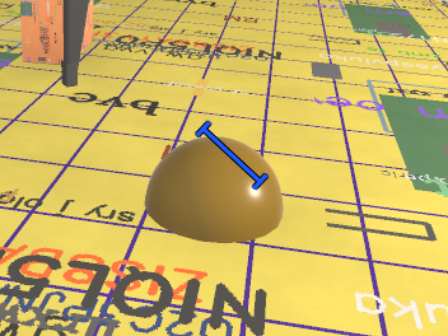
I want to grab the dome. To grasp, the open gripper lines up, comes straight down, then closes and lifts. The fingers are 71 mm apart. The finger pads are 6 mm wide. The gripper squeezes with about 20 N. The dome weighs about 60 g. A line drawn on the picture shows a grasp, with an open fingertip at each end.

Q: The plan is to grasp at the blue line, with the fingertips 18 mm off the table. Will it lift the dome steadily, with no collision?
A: No.
